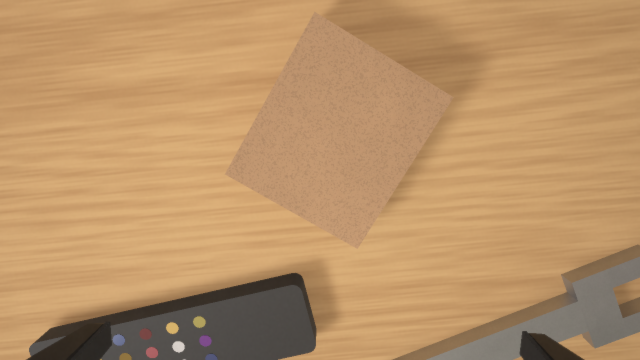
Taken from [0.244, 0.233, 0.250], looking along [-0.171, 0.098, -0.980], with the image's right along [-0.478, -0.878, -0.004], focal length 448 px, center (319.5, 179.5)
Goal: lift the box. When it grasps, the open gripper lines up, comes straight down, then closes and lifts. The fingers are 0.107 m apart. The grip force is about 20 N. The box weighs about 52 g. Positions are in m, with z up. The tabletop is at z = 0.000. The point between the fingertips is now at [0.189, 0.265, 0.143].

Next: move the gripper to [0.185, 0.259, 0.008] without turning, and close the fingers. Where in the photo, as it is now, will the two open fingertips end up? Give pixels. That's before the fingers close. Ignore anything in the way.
[235, 204] and [427, 209]

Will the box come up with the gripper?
No

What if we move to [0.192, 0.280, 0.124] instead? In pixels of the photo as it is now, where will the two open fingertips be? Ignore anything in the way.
[95, 314] and [445, 322]

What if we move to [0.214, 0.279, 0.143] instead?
[13, 278] and [432, 288]
